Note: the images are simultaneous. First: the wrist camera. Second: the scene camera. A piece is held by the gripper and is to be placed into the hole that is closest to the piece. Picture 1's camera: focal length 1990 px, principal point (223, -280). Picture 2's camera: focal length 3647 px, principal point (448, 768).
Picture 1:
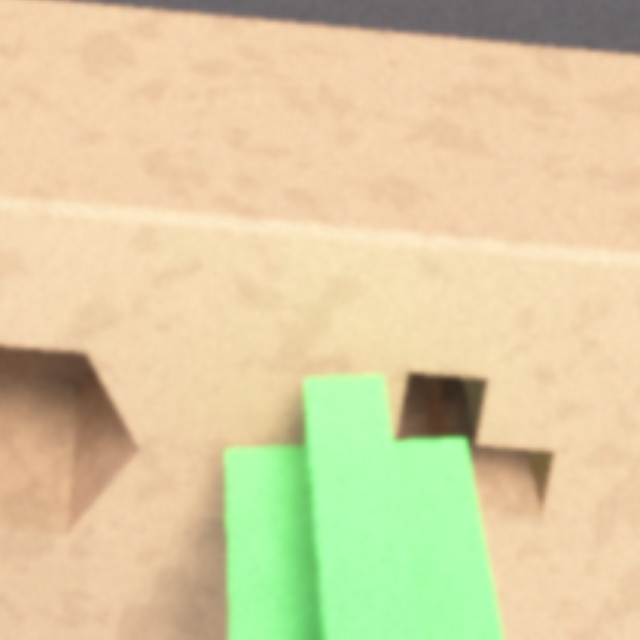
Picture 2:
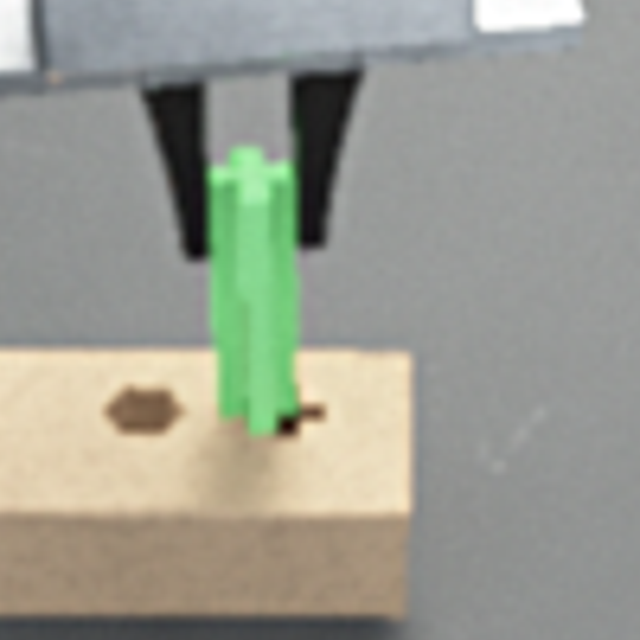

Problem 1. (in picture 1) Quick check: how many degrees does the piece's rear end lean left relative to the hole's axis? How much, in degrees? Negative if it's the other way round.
0
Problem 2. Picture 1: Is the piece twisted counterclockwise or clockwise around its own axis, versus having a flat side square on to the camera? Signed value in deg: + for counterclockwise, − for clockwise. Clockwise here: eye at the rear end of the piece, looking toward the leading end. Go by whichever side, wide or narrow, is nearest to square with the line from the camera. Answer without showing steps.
-4
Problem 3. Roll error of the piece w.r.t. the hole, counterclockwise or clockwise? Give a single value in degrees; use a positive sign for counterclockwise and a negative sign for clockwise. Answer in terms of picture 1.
9
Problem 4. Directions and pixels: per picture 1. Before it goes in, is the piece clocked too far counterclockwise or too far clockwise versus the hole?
counterclockwise
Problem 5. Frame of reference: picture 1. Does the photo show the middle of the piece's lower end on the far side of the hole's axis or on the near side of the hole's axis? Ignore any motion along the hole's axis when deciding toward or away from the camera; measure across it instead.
Near side
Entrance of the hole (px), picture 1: (430, 474)
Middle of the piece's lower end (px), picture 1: (345, 465)
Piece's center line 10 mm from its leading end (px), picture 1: (358, 588)
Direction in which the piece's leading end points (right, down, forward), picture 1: [-0.01, -0.33, 0.94]
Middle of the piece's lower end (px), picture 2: (257, 410)
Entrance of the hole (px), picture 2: (286, 411)
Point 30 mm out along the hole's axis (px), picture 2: (283, 281)
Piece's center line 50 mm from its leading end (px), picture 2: (250, 188)
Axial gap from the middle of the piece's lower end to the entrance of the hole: 0.0002 m
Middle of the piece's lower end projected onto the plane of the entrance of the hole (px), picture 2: (257, 410)
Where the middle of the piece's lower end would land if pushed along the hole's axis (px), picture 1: (345, 464)
